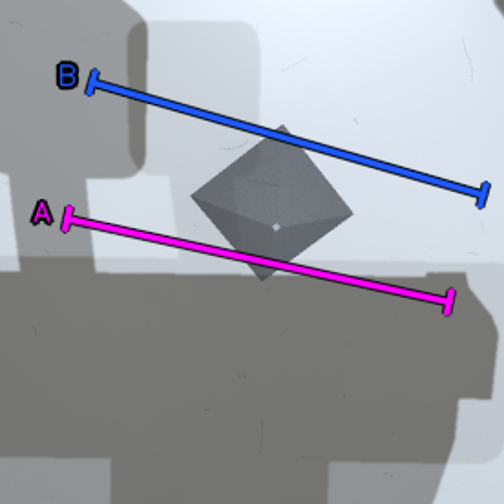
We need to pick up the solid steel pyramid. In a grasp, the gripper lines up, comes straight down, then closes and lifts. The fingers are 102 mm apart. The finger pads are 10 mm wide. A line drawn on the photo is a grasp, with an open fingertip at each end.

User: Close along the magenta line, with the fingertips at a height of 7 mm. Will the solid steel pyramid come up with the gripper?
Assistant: No
